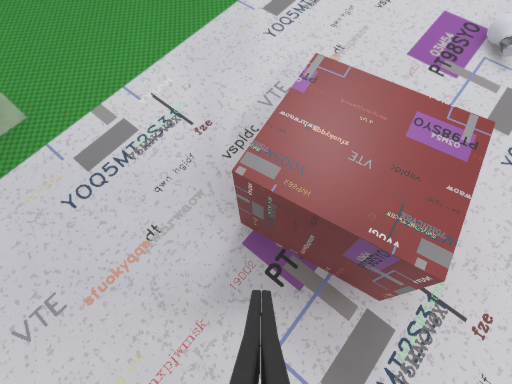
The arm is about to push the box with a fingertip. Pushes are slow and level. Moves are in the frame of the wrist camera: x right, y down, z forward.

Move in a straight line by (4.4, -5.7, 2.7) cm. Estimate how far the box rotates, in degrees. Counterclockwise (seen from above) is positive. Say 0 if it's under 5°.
0
